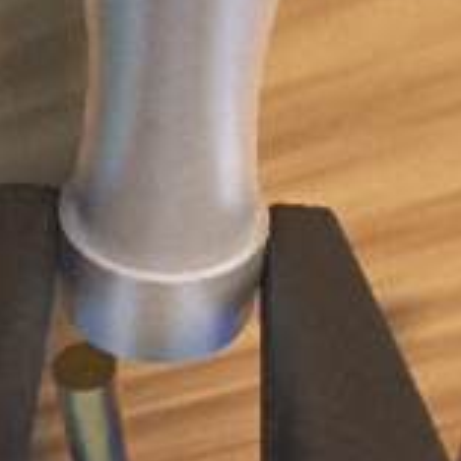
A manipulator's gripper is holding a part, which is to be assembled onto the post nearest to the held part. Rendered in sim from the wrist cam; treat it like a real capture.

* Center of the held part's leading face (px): (157, 292)
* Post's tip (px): (84, 366)
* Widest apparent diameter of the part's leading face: 194 px
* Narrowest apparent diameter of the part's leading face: 137 px
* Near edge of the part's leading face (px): (170, 365)
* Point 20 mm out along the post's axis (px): (55, 200)
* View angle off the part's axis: 45.0°
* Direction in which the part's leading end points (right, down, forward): [-0.04, 0.70, 0.71]
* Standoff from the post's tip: 11.4 mm
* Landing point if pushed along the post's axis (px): (165, 380)
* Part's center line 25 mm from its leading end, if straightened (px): (134, 25)

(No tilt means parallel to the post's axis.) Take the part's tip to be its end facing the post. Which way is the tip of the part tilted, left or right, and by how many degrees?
Left, 6.6 degrees

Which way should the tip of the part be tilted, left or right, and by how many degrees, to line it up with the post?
Right, 6.6 degrees

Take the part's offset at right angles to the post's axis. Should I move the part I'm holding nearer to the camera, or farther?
I should move it farther.

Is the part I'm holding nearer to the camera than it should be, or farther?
It's nearer than it should be.
